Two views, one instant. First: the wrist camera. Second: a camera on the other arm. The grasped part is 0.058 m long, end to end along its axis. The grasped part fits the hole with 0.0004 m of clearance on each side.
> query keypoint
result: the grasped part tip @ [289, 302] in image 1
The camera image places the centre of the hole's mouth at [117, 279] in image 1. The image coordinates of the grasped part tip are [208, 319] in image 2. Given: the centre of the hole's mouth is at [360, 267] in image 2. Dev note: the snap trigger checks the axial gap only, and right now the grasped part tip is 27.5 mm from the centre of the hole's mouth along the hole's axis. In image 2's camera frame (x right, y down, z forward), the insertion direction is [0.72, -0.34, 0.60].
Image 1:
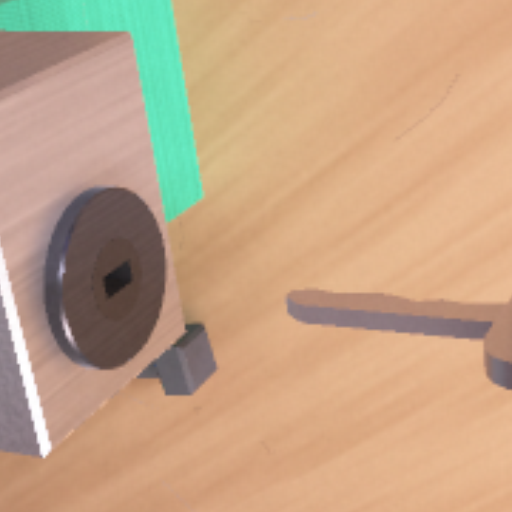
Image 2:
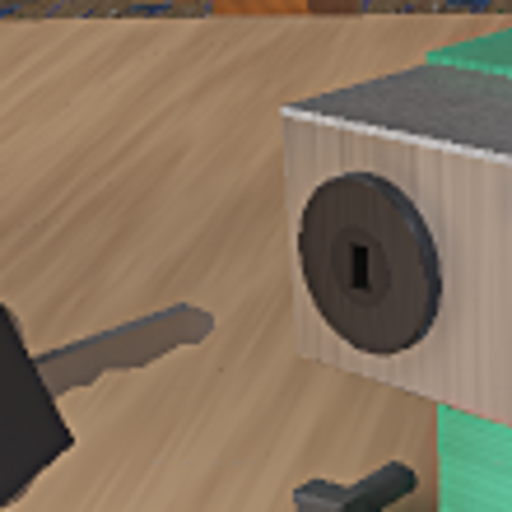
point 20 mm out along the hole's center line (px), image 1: [240, 290]
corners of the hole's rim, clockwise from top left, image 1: [102, 277], [128, 259], [132, 280], [107, 299]
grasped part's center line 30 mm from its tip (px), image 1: [500, 321]
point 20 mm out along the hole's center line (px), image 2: [255, 306]
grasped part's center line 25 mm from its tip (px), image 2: [58, 376]
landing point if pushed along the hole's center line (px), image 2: [354, 265]
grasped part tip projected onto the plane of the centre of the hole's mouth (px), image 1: [118, 286]
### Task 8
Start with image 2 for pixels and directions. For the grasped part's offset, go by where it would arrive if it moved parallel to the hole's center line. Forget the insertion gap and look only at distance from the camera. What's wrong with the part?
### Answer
Too far from the camera.
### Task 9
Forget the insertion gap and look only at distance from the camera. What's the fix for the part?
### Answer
Move it toward the camera.
